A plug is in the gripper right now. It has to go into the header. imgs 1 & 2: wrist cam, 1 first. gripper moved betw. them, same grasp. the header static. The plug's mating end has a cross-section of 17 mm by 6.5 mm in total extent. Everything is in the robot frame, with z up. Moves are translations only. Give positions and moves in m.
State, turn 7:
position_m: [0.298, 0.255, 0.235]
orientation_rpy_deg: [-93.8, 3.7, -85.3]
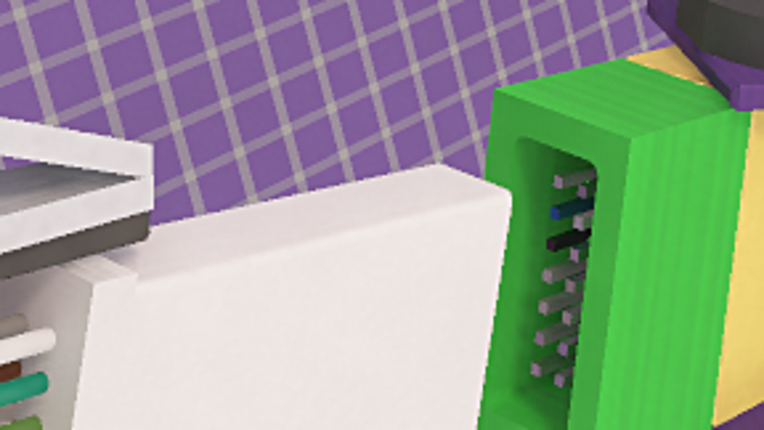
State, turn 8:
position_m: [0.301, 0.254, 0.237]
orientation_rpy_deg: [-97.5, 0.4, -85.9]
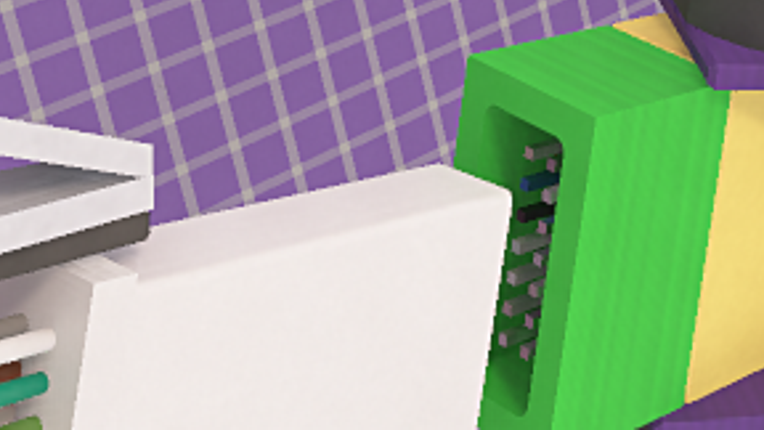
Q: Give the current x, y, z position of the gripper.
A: [0.301, 0.254, 0.237]

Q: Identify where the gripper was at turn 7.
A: [0.298, 0.255, 0.235]

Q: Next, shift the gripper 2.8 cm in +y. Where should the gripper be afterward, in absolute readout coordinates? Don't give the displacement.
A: [0.301, 0.282, 0.237]
